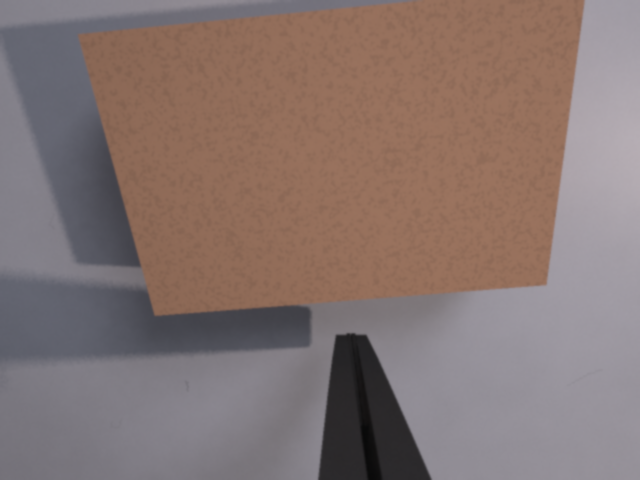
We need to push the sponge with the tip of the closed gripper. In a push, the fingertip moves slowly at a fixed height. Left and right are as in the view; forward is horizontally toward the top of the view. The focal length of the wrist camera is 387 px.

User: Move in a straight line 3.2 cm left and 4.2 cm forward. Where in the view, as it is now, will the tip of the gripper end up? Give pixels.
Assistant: (231, 220)

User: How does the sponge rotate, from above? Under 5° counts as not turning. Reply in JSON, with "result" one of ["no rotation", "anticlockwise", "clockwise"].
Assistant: {"result": "clockwise"}
